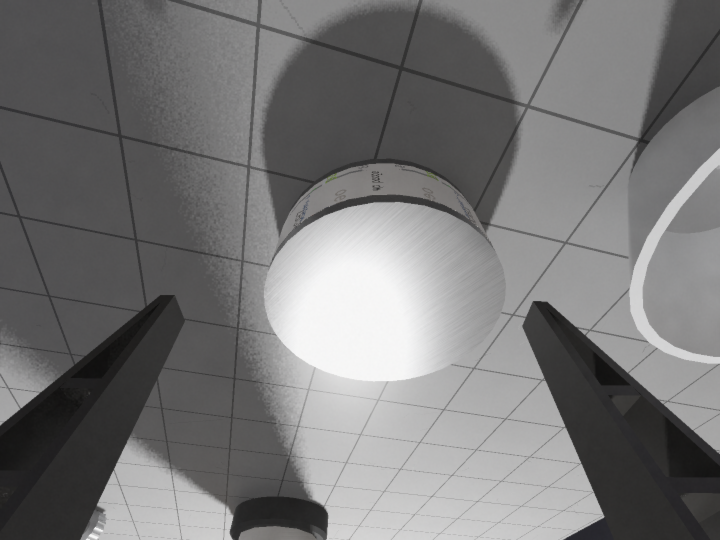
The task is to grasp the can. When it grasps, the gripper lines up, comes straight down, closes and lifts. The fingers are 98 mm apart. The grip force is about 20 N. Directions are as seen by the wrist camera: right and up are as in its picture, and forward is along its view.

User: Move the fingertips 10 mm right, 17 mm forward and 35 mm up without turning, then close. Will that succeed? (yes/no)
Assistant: no
